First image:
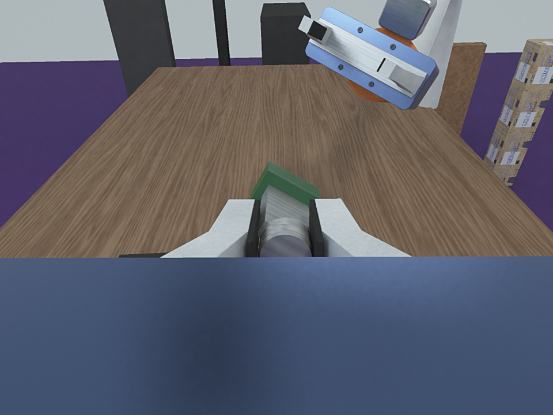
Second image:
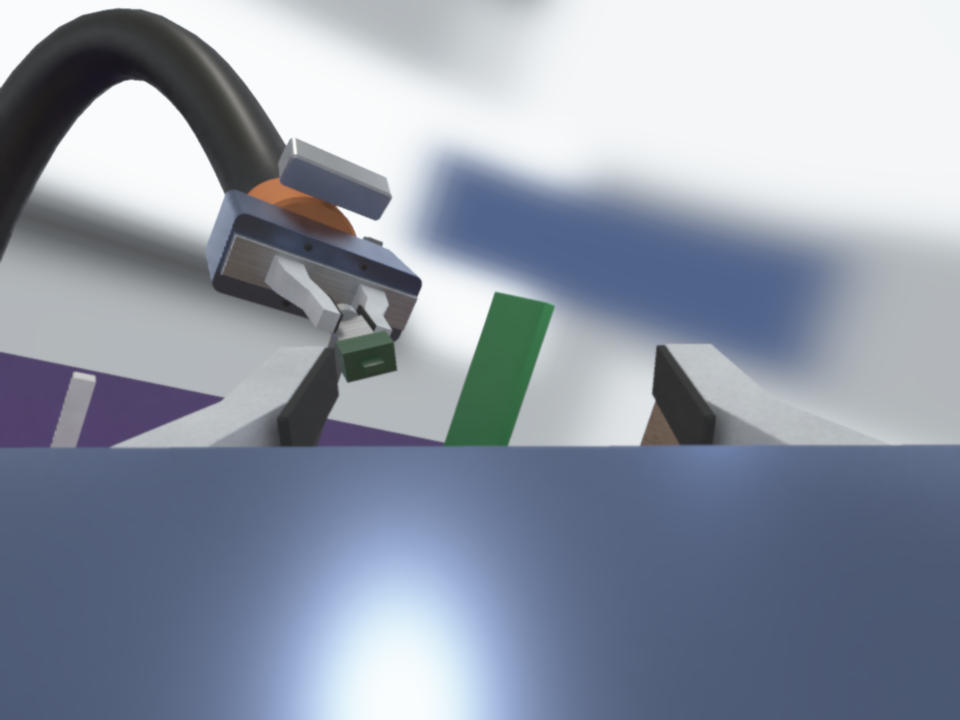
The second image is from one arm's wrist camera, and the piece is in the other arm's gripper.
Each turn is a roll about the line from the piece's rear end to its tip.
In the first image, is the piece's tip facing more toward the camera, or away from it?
away
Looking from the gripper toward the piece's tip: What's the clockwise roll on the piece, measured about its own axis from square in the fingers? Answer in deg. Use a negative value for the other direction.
30
